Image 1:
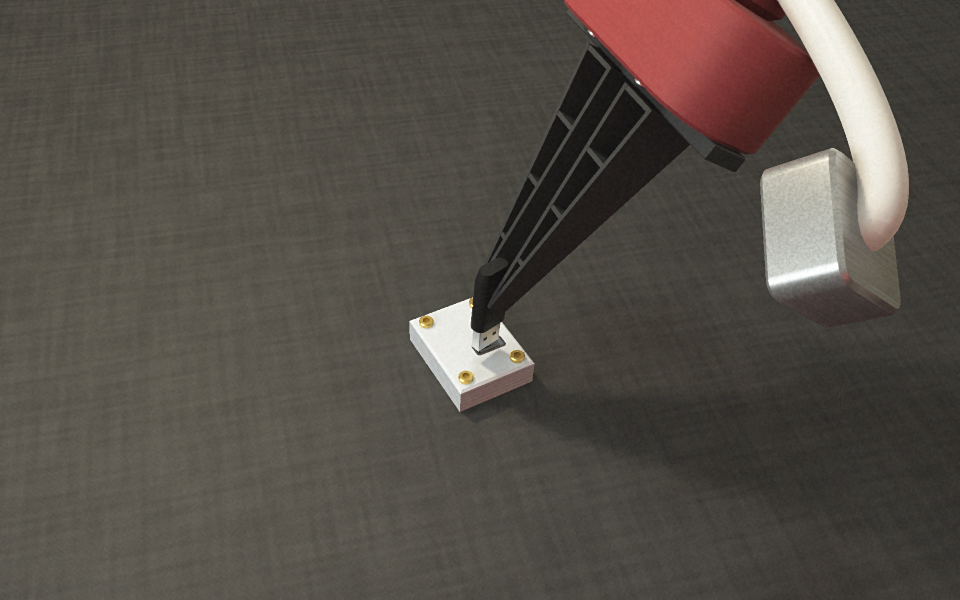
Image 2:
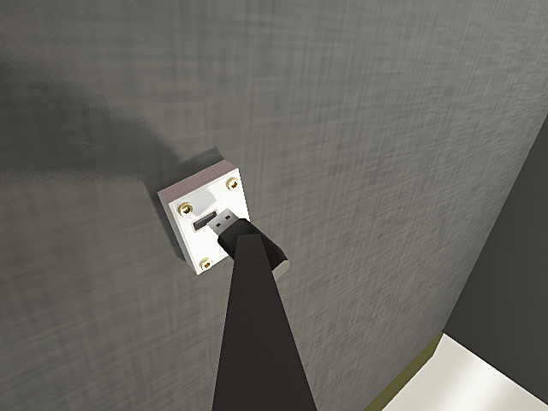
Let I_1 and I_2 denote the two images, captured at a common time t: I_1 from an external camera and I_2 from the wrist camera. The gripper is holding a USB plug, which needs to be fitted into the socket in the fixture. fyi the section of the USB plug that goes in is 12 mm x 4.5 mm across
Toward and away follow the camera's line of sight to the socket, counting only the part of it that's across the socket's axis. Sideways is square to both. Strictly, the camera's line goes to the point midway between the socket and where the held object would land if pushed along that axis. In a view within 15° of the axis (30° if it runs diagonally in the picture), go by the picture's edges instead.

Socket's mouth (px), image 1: [488, 345]
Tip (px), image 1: [484, 342]
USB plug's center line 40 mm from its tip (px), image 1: [493, 273]
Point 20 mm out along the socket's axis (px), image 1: [491, 313]
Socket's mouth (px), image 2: [205, 220]
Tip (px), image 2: [218, 218]
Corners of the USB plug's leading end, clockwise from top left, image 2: [206, 223], [227, 206], [230, 213], [210, 229]
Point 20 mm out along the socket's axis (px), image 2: [228, 241]
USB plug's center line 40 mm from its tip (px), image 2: [270, 268]
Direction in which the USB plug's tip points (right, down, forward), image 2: [-0.60, -0.45, 0.66]
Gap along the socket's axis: 6.8 mm
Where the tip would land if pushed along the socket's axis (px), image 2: [211, 211]
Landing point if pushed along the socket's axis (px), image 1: [484, 353]
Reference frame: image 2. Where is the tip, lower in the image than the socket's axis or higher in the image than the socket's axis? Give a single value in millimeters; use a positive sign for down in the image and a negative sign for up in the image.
-4.9
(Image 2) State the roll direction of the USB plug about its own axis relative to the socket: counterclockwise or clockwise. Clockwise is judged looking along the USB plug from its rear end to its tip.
Counterclockwise
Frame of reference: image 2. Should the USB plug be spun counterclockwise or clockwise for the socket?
Clockwise
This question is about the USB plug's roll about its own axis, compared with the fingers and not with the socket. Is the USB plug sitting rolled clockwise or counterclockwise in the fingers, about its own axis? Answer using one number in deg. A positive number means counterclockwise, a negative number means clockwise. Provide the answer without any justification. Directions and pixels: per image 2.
20.2
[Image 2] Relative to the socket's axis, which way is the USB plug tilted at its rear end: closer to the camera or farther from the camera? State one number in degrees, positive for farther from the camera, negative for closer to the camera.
-0.6
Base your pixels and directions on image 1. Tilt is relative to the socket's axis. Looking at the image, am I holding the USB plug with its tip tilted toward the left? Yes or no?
Yes
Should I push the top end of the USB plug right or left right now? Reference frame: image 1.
Left
